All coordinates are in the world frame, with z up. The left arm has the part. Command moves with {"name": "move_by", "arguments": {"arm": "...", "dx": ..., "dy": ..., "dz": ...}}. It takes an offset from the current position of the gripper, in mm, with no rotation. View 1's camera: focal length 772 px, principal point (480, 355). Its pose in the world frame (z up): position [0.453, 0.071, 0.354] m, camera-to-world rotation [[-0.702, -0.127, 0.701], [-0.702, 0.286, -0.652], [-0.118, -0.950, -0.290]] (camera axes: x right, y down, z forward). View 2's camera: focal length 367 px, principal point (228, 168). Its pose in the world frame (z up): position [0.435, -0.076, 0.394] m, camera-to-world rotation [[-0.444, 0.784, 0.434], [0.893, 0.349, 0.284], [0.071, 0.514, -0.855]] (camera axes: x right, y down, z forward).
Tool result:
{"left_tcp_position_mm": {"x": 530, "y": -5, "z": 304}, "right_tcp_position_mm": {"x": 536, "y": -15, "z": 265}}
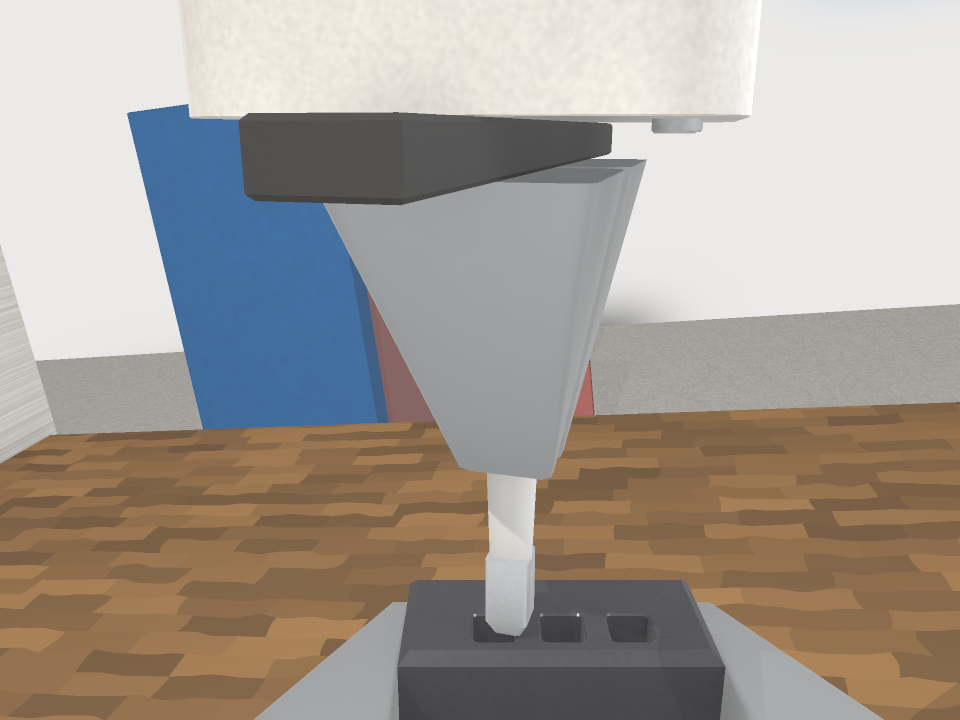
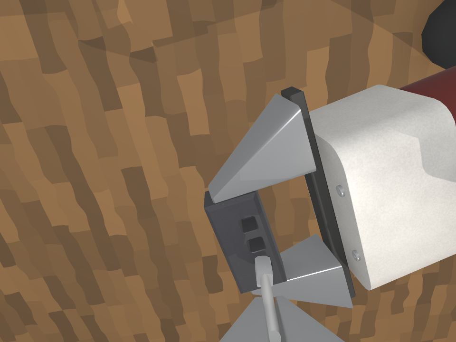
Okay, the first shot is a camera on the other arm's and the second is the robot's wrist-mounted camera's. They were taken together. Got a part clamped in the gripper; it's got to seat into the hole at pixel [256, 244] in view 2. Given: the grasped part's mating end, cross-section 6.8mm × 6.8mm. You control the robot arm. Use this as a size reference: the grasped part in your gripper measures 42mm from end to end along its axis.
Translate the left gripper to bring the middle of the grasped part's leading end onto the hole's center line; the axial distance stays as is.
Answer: {"name": "move_by", "arguments": {"arm": "left", "dx": -6, "dy": -6, "dz": -1}}
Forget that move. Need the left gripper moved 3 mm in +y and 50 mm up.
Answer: {"name": "move_by", "arguments": {"arm": "left", "dx": 0, "dy": 3, "dz": 50}}
